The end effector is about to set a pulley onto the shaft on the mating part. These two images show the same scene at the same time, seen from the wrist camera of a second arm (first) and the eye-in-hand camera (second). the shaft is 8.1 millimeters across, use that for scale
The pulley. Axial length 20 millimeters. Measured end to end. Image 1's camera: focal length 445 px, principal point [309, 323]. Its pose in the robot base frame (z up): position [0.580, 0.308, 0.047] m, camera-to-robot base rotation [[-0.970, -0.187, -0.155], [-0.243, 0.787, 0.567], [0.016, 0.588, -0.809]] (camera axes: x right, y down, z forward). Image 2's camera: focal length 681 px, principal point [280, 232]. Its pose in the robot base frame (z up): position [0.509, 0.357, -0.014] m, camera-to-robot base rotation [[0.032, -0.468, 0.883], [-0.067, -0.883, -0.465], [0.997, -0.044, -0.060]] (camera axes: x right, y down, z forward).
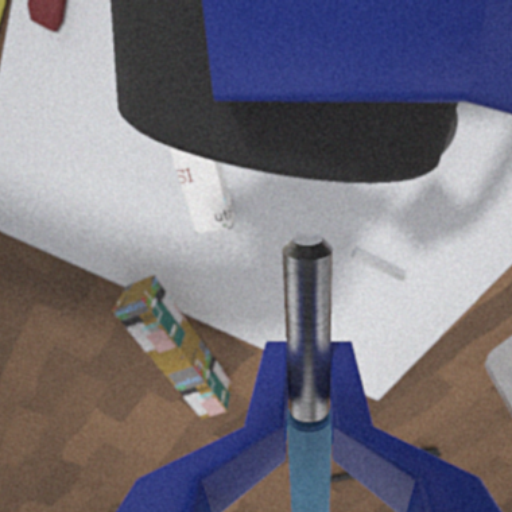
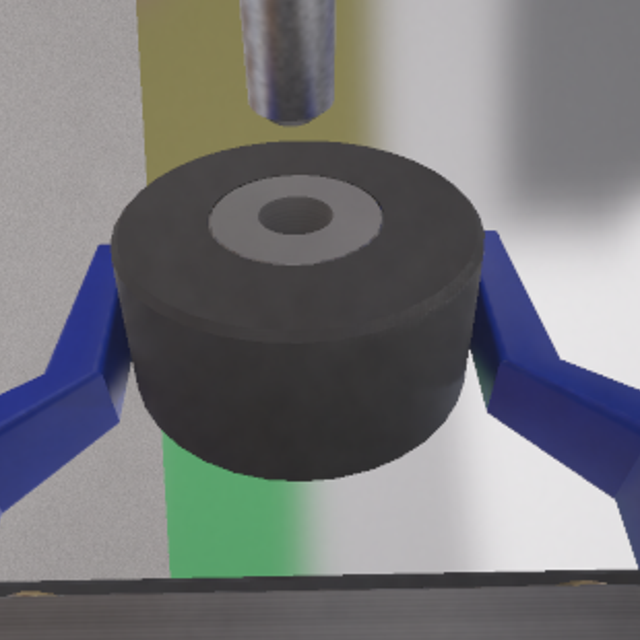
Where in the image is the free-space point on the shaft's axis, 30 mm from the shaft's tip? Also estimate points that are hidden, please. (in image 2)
[300, 317]
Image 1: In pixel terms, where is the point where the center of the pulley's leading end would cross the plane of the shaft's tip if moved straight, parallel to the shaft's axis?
[288, 238]
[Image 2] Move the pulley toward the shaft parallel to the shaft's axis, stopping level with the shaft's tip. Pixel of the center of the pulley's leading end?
[290, 97]
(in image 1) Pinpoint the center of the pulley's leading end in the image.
[285, 133]
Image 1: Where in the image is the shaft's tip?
[307, 238]
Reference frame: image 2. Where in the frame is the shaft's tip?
[291, 113]
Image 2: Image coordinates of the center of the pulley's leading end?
[295, 214]
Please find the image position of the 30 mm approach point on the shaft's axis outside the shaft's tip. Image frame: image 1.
[304, 1]
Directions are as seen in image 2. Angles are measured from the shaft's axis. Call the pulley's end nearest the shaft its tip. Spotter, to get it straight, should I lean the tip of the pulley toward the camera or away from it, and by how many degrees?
Toward the camera, 10°
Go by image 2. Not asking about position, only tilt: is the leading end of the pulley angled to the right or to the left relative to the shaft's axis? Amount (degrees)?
right, 1°
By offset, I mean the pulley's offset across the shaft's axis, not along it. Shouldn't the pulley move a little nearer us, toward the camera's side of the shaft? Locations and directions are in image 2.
Yes
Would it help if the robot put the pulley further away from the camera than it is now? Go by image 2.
No
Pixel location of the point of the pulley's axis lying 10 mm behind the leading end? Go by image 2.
[297, 284]
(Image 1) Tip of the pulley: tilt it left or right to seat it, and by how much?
Right by 10°
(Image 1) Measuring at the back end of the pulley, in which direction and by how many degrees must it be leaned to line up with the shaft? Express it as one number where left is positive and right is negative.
+10°
